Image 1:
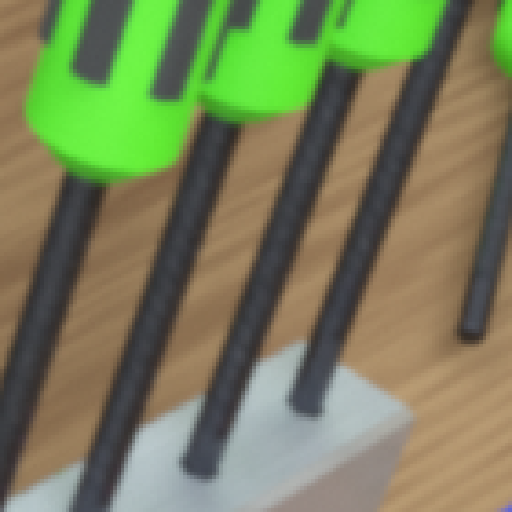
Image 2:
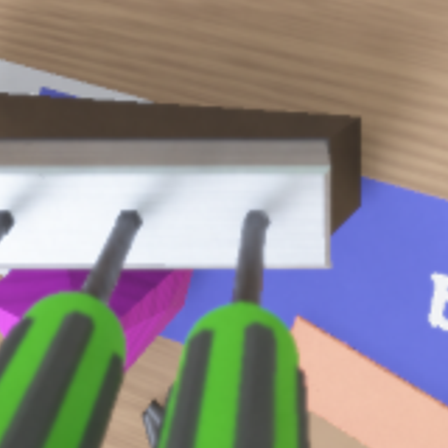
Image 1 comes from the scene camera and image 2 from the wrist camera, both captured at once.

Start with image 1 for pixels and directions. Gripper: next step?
It's lined up and straight, so push it straight in.
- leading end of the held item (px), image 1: [303, 405]
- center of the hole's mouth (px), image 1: [305, 405]
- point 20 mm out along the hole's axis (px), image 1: [364, 253]
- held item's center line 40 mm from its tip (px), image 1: [421, 87]
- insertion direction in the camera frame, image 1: [-0.26, 0.80, 0.55]
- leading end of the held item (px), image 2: [254, 222]
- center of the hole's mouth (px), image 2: [256, 222]
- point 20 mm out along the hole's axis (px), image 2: [253, 261]
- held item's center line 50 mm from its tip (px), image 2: [242, 338]
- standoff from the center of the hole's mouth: 0.2 mm
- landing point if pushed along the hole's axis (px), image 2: [254, 221]
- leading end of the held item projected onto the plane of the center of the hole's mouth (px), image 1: [303, 406]
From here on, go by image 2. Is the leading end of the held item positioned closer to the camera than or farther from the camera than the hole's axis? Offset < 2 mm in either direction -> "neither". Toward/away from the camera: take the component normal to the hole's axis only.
neither
